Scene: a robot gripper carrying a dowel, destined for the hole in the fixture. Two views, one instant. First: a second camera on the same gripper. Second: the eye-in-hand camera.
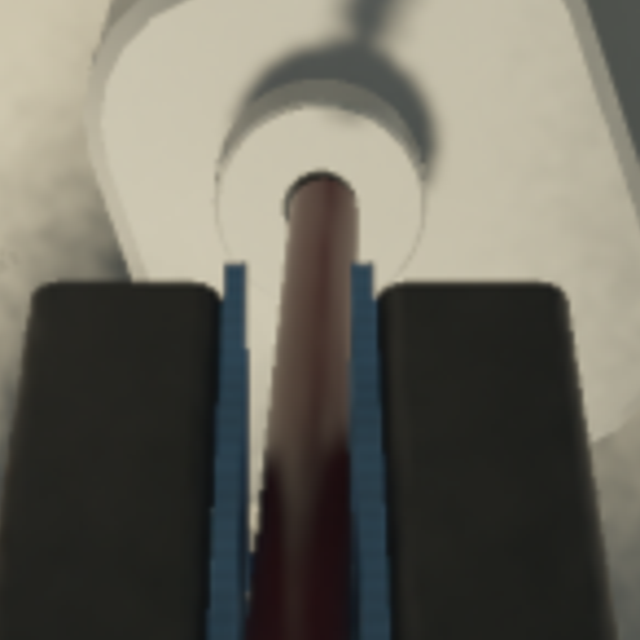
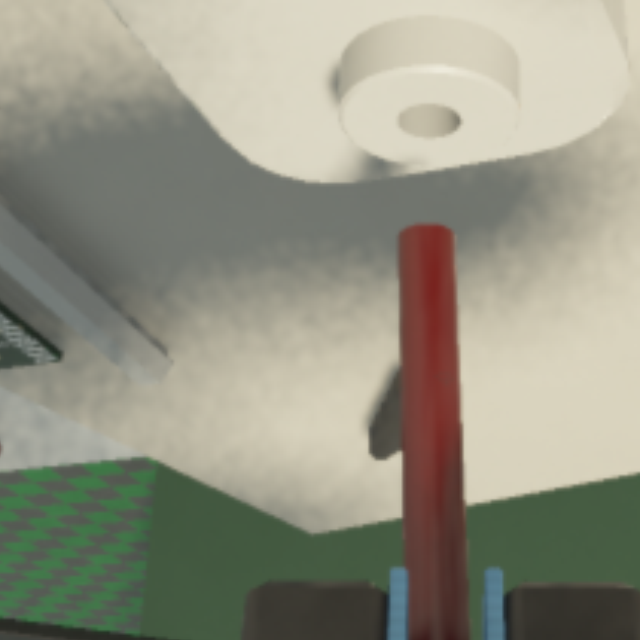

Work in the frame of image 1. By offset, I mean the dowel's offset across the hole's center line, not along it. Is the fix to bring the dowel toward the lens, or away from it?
Away from the lens, 3 mm.
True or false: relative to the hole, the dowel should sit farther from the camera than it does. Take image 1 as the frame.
True
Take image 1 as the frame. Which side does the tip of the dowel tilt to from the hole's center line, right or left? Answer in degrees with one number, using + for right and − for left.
2
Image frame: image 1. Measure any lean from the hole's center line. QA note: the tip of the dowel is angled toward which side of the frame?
Right
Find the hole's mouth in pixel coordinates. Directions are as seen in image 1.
(320, 207)
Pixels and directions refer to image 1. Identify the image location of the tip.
(324, 214)
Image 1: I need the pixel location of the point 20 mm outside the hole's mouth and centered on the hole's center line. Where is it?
(323, 322)
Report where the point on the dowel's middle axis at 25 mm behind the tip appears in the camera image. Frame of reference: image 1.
(313, 376)
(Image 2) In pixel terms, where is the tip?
(426, 237)
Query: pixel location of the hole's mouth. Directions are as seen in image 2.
(429, 121)
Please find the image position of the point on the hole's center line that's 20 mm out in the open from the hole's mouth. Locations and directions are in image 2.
(427, 340)
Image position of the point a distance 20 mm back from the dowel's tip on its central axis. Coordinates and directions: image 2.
(433, 470)
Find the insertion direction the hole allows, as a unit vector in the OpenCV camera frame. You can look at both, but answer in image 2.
[0.01, -0.86, 0.51]
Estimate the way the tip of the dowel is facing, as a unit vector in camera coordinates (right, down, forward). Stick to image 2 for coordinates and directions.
[-0.03, -0.86, 0.52]
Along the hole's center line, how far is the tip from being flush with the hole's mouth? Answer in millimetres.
9 mm
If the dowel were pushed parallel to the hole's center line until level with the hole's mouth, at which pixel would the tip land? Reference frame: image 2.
(427, 140)
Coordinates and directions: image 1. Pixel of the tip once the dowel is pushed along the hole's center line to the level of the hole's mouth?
(322, 166)
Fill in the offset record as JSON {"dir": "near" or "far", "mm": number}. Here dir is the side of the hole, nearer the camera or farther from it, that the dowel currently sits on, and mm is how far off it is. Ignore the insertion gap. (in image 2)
{"dir": "far", "mm": 3}
